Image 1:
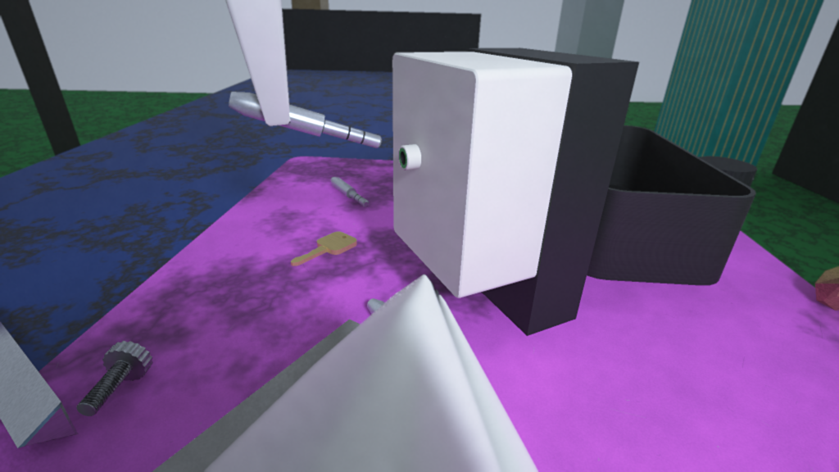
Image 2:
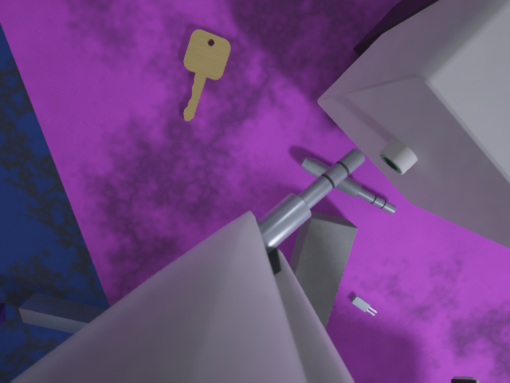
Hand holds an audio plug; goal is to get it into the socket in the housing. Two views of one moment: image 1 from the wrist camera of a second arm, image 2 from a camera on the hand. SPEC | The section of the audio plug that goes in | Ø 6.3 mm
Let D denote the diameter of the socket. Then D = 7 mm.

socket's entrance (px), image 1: [402, 158]
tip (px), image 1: [380, 142]
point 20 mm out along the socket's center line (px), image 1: [364, 162]
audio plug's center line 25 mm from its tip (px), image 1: [332, 128]
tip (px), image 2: [359, 153]
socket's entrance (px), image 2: [390, 163]
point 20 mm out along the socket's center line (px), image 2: [352, 200]
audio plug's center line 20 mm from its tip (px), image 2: [320, 187]
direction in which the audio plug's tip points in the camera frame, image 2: [0.75, -0.61, 0.26]
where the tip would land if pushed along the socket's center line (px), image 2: [373, 140]
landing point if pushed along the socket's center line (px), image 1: [392, 141]
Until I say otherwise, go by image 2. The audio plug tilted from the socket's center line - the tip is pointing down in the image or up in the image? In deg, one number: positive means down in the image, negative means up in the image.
2
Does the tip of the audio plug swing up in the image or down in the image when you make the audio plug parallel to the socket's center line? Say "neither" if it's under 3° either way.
neither
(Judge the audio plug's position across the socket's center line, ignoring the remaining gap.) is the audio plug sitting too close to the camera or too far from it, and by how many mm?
too close to the camera, 9.6 mm
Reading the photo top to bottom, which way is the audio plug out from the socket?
Toward the top
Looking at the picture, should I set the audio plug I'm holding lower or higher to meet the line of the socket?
lower
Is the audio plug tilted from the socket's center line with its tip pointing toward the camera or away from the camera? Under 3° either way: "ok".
away
